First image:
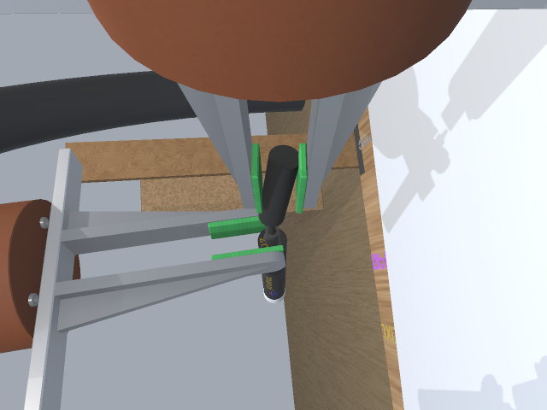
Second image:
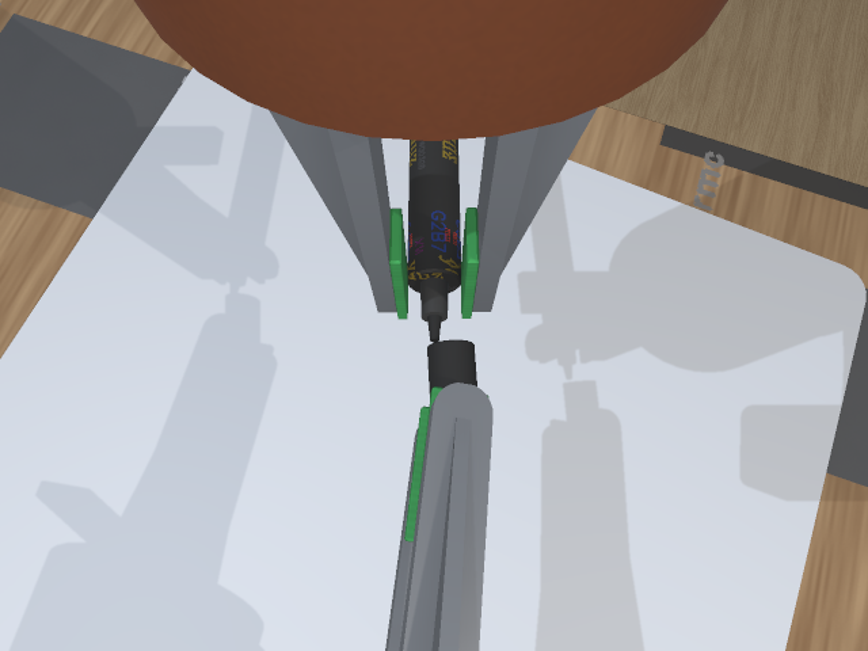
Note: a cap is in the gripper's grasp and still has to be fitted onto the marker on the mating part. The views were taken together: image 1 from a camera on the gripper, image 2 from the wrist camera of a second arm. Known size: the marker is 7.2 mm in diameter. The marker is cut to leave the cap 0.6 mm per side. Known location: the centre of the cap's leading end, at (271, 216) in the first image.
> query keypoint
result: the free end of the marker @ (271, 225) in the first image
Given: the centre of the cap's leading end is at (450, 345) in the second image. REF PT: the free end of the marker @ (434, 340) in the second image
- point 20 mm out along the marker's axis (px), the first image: (270, 202)
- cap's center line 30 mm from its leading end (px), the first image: (281, 173)
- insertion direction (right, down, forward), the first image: [0.01, 0.49, 0.87]
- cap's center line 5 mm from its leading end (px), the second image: (451, 365)
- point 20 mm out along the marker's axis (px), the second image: (434, 421)
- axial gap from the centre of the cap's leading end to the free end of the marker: 1.0 mm
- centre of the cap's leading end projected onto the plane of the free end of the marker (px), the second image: (450, 341)
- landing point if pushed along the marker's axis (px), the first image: (271, 217)

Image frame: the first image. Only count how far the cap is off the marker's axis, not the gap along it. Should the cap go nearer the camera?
Yes

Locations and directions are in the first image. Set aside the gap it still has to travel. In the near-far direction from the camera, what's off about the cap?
It's too far from the camera.

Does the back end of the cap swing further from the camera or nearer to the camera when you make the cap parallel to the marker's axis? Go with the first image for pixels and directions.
nearer

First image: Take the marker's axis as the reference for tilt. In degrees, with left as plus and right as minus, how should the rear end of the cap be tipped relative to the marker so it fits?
+8°

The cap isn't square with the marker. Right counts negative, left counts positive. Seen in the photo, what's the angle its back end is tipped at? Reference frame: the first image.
-8°

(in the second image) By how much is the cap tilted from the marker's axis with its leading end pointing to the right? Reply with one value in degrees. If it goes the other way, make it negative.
-3

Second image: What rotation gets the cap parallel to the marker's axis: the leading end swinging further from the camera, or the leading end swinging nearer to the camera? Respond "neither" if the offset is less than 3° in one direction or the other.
further
